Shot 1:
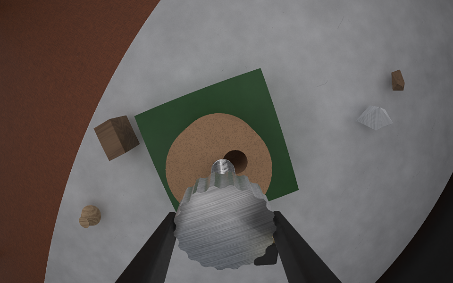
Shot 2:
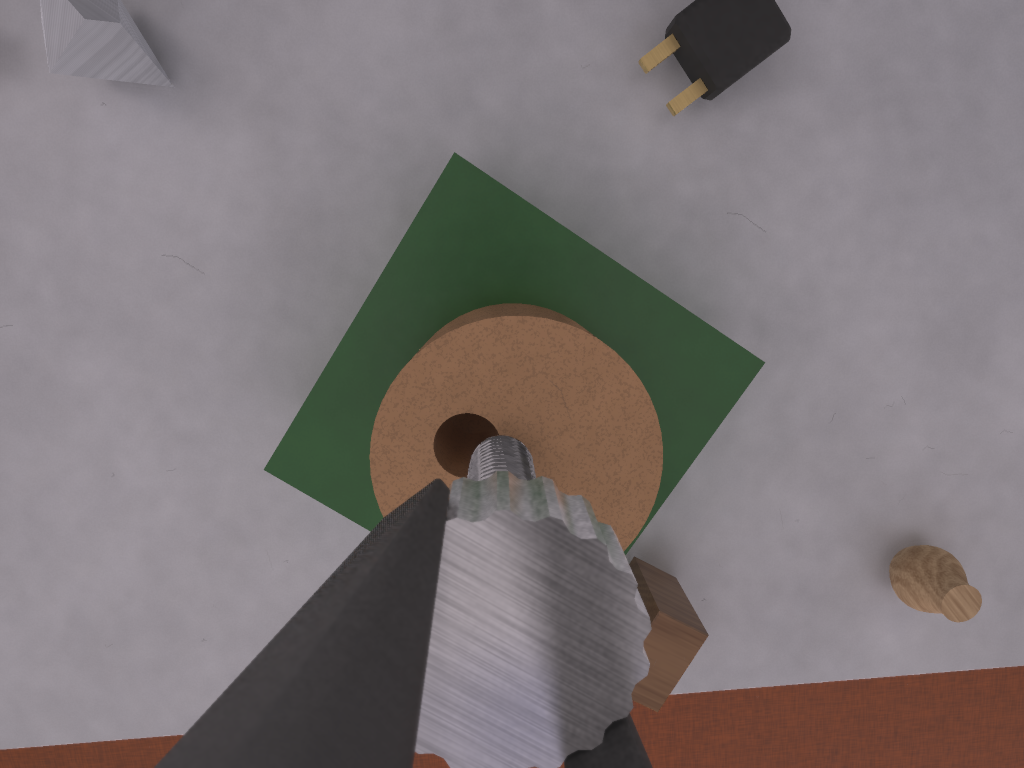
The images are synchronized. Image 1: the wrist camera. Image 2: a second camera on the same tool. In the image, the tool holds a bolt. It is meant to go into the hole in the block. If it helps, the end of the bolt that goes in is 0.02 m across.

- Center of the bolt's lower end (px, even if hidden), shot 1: (222, 169)
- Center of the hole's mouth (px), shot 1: (235, 162)
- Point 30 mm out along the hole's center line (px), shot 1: (237, 173)
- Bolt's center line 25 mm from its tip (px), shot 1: (223, 180)
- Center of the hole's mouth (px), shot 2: (467, 445)
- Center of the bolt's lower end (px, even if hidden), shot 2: (501, 464)
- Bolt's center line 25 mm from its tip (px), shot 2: (502, 493)
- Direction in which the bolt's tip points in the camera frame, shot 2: [-0.02, -0.19, 0.98]
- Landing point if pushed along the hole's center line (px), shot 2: (501, 460)
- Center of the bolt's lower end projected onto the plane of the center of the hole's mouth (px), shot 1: (222, 168)
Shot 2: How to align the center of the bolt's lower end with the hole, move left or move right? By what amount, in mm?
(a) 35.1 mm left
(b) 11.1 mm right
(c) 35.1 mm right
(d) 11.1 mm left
d
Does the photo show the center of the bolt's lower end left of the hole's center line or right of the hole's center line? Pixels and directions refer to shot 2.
Right
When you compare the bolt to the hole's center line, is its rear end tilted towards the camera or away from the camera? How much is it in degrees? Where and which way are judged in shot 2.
0°
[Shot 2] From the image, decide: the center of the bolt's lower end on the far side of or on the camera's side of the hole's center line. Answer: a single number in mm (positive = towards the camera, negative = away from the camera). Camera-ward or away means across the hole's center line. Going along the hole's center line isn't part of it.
-4.1
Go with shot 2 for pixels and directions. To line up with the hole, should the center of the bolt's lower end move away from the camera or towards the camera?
Towards
